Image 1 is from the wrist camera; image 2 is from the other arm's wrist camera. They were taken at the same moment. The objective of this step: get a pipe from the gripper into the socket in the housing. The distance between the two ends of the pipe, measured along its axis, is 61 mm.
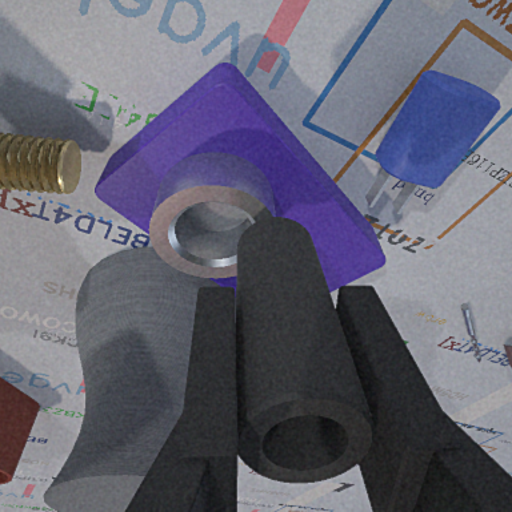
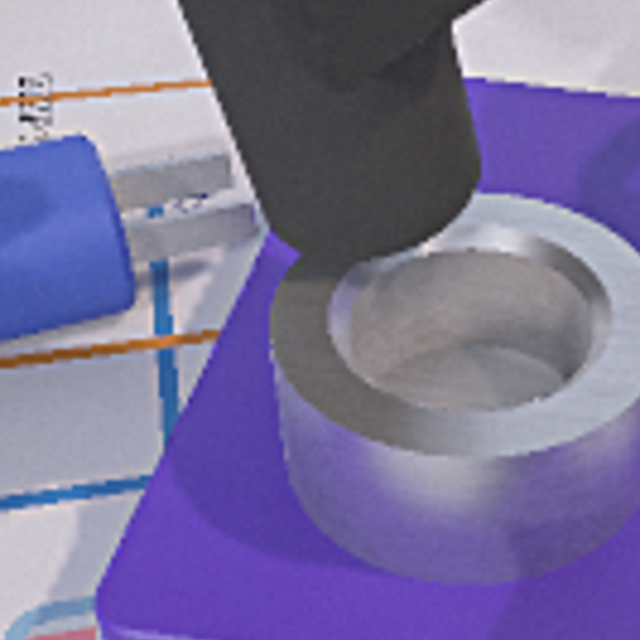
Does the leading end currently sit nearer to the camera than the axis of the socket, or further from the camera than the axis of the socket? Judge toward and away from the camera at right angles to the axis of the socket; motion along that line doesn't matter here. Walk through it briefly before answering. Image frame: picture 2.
Picture 2: leading end at (370, 177), socket at (471, 312)
Picture 1: leading end at (275, 250), socket at (213, 236)
Let g be the gap along the axis, d the offset away from picture 2's camera, and s the offset to the right in picture 2
s ≈ -10.3 mm
In picture 2 it looks 14.6 mm out along the axis: 0.76 g + 0.65 d + 0.03 s = 14.6
In picture 1 it looks 19.9 mm across the axis (right is positive): 0.86 d - 0.51 s = 19.9
Solving: g = 5.1 mm, d = 17.0 mm
Answer: further
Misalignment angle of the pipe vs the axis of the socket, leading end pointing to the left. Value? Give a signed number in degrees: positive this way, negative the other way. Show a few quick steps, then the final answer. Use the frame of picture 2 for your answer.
Leading end at (370, 177)
10 mm back along its center line: (349, 108)
If it were straight, that would be at (366, 99)
The difference has a component of 17.0 px to the left
At about 9.61 px/mm, that's 17.0 / 9.61 = 1.8 mm
Its rear end leans asin(1.8 / 10) = 10° that way, so its leading end points to the right
Answer: -10
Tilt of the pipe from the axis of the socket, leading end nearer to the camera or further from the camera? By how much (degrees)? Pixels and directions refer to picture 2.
further, 8°
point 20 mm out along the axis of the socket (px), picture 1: (210, 285)
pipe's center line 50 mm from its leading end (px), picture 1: (296, 389)
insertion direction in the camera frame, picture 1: [-0.03, -0.61, 0.79]
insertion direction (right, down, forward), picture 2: [-0.04, 0.73, 0.68]
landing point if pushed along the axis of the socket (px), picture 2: (372, 214)
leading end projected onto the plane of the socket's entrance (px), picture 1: (274, 239)
